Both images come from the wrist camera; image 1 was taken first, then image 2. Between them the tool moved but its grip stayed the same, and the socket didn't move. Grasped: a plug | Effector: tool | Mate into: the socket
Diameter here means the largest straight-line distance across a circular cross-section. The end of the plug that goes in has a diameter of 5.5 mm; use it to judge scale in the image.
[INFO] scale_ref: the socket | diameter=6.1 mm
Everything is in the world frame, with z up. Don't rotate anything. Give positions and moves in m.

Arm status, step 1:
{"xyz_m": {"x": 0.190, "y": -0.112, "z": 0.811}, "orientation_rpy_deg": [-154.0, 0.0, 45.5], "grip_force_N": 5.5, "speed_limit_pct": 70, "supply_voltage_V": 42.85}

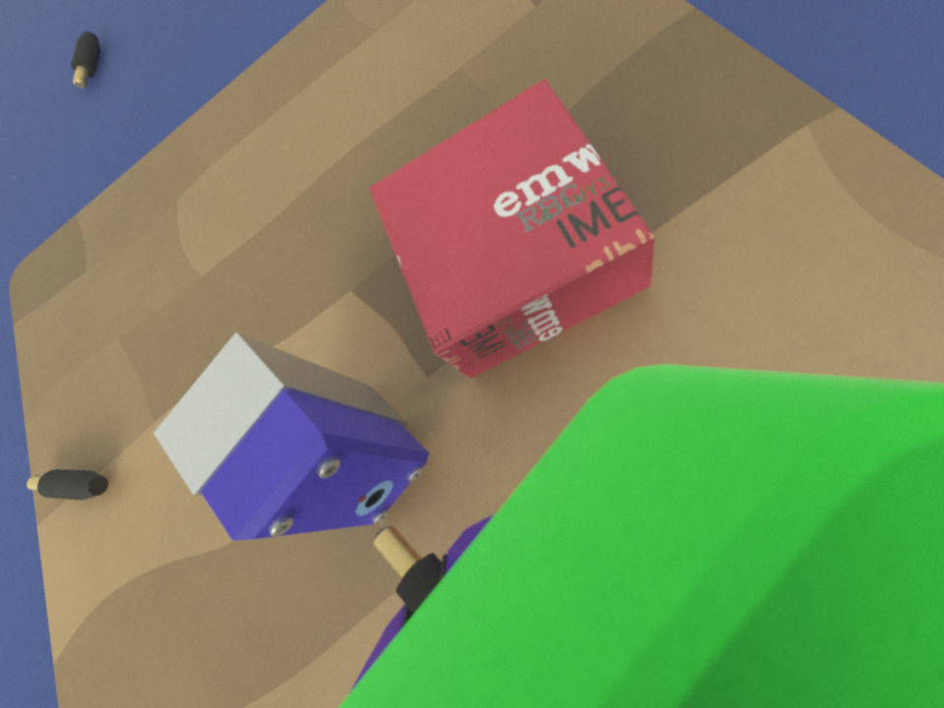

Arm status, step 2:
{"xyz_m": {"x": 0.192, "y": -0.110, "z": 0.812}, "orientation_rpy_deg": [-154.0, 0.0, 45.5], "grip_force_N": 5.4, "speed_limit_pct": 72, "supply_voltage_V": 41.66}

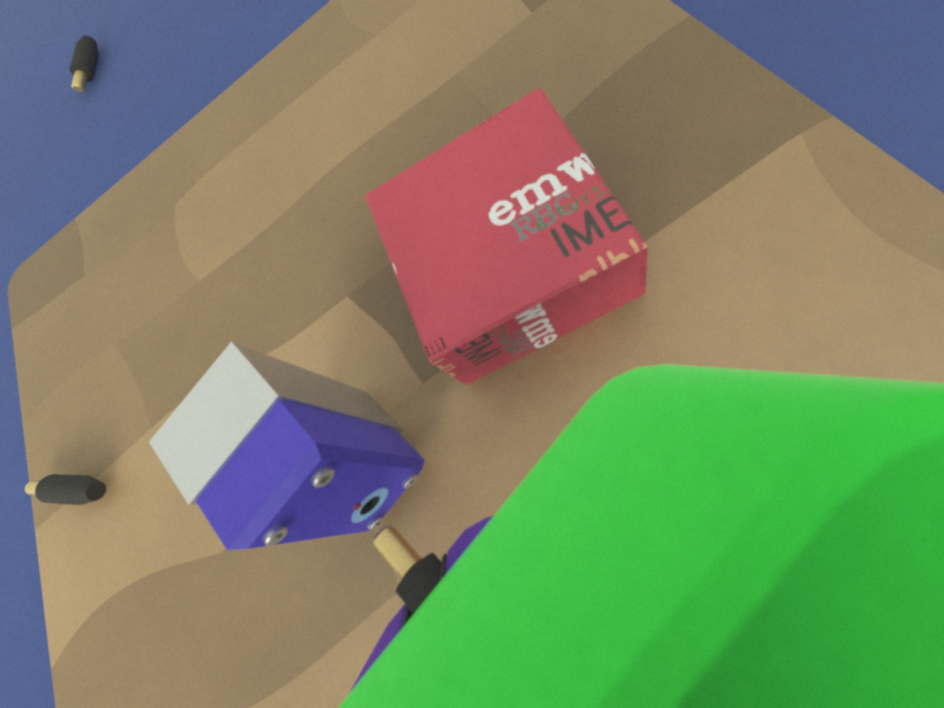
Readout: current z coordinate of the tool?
0.812
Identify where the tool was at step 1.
{"x": 0.190, "y": -0.112, "z": 0.811}
